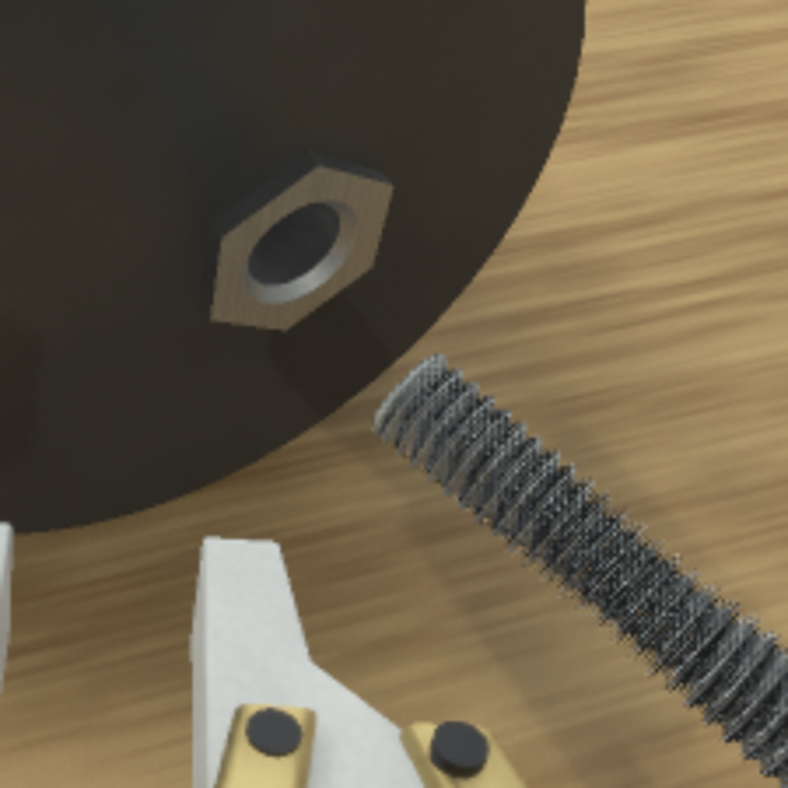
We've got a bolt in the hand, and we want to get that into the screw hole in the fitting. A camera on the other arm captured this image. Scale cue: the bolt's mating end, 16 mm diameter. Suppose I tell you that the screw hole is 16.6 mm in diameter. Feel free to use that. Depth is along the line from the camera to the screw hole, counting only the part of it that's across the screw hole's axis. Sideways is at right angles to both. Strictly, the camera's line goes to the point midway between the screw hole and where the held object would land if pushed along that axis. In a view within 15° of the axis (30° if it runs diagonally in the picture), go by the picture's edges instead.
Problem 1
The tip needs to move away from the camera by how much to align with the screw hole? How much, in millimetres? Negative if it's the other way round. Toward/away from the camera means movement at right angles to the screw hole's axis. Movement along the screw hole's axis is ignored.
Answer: -8.8
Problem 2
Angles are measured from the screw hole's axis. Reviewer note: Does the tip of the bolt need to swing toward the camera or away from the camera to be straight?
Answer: The tip needs to swing 16° away from the camera.
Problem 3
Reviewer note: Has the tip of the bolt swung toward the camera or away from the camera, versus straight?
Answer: The tip has swung 16° toward the camera.
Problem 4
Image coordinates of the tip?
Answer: (405, 391)
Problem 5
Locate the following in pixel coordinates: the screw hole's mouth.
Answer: (301, 253)
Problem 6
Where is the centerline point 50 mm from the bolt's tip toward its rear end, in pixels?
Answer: (688, 633)
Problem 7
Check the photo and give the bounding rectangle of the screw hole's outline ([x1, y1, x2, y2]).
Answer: [254, 210, 347, 293]
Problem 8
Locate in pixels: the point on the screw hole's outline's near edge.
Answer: (281, 228)
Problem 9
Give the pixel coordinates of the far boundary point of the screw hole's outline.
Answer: (320, 276)
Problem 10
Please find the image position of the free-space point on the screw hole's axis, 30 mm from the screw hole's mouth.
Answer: (412, 387)
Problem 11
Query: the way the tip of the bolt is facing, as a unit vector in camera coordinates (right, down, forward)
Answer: [-0.67, -0.63, 0.39]
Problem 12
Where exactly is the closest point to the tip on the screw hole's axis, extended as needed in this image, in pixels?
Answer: (393, 364)
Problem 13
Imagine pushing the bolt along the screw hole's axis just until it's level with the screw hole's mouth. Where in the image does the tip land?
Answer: (315, 282)
